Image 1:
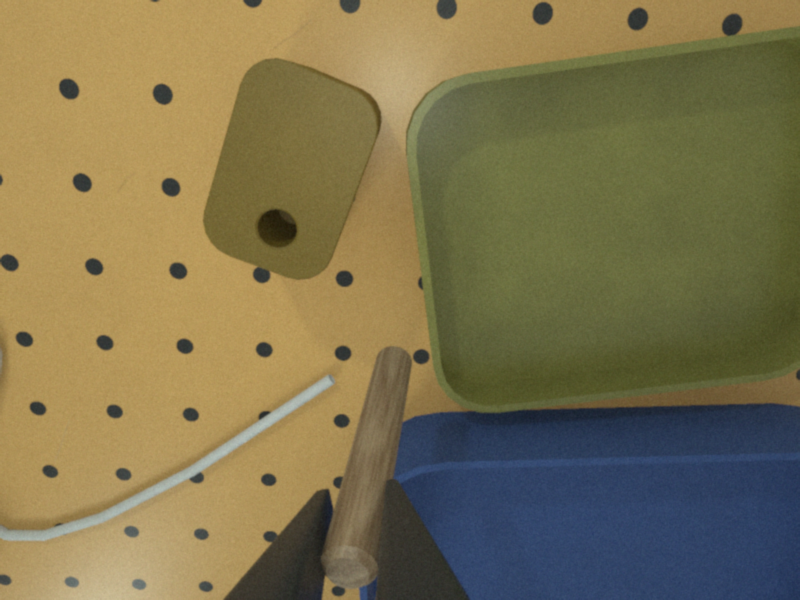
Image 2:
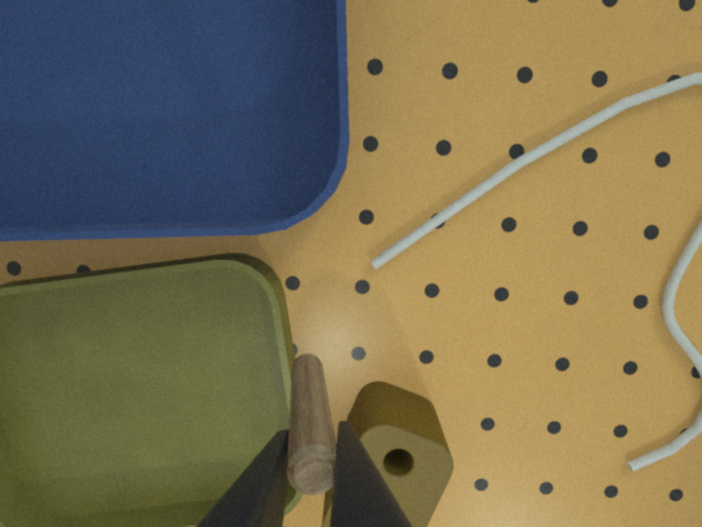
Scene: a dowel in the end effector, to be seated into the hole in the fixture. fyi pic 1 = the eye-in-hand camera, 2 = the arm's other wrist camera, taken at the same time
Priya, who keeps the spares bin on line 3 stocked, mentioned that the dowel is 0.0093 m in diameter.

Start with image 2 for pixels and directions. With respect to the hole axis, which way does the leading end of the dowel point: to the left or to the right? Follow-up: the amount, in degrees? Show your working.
Leading end at (307, 367)
50 mm back along its center line: (311, 439)
If it were straight, that would be at (283, 460)
The difference has a component of 28.2 px to the right
At about 4.96 px/mm, that's 28.2 / 4.96 = 5.7 mm
Its tail end leans asin(5.7 / 50) = 7° that way, so its leading end points to the left
So: 7 degrees left

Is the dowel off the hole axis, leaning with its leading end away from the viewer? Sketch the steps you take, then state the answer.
If it were straight, the dowel would be seen about 22° from end-on
It's seen about 16° from end-on
Its tail end leans 22 - 16 = 6° toward the viewer, so its leading end points away from the viewer
So: Yes

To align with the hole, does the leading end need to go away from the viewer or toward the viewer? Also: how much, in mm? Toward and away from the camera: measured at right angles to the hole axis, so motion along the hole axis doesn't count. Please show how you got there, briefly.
Image 2: leading end at (307, 367), hole at (398, 463)
Image 1: leading end at (394, 359), hole at (276, 229)
Let g be the gap along the axis, d the offset away from image 2's camera, and s the offset to the right in image 2
s ≈ -28.4 mm
In image 2 it looks -29.9 mm out along the axis: 0.53 g + 0.84 d + 0.13 s = -29.9
In image 1 it looks 6.0 mm out along the axis: 0.3 g - 0.7 d + 0.65 s = 6.0
Solving: g = 3.5 mm, d = -33.4 mm
So: 33.4 mm away
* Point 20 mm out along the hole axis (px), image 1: (257, 251)
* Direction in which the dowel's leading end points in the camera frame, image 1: [0.11, -0.43, 0.90]
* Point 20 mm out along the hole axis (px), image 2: (404, 503)
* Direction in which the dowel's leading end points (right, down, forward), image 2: [-0.11, -0.08, 0.99]
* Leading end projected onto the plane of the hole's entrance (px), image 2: (308, 363)
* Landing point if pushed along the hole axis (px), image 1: (394, 353)
